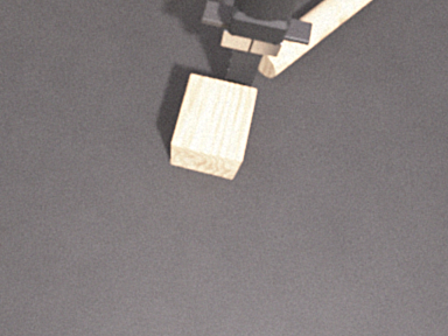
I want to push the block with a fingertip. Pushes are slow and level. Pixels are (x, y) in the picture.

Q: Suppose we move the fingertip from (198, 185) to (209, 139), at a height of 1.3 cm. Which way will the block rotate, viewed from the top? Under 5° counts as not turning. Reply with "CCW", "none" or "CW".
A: none
